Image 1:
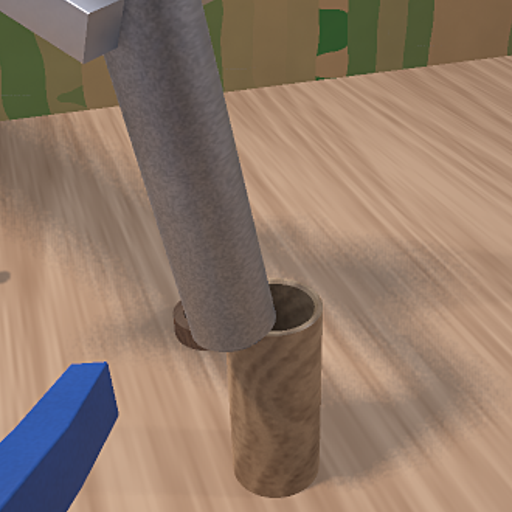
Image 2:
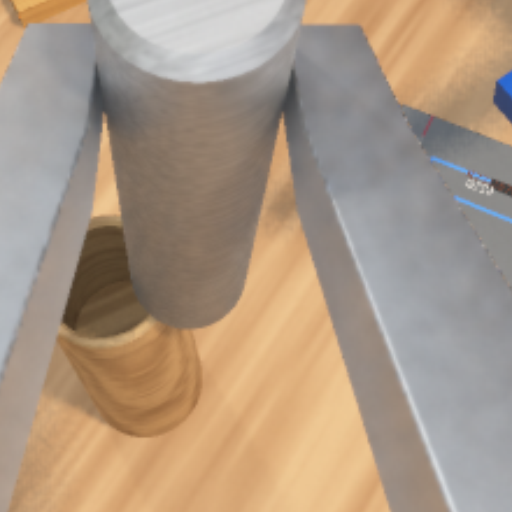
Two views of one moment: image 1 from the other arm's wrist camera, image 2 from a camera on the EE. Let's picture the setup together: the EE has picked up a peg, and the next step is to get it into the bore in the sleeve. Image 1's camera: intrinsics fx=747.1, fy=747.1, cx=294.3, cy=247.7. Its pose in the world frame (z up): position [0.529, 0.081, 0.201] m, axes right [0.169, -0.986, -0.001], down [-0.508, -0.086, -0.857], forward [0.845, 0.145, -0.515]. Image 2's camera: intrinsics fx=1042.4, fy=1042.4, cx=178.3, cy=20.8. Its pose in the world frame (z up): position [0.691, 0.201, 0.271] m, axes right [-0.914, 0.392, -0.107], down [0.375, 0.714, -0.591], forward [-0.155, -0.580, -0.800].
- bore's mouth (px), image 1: (273, 304)
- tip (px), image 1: (235, 329)
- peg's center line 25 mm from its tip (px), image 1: (212, 247)
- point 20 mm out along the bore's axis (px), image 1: (271, 240)
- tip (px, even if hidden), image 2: (188, 273)
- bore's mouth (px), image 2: (104, 278)
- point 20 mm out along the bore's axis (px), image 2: (86, 233)
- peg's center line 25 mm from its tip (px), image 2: (189, 233)
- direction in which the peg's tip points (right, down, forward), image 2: [0.00, 0.48, 0.88]
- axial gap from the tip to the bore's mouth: 0.0017 m
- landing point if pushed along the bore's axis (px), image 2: (189, 276)
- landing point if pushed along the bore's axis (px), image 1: (235, 334)
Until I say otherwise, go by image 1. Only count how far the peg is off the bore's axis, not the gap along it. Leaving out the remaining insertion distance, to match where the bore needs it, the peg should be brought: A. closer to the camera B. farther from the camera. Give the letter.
B
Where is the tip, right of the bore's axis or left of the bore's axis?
left
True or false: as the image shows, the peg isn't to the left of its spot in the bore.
False
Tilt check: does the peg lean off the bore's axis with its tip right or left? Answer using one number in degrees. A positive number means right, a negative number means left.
10
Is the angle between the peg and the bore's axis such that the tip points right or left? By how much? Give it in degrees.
10° right
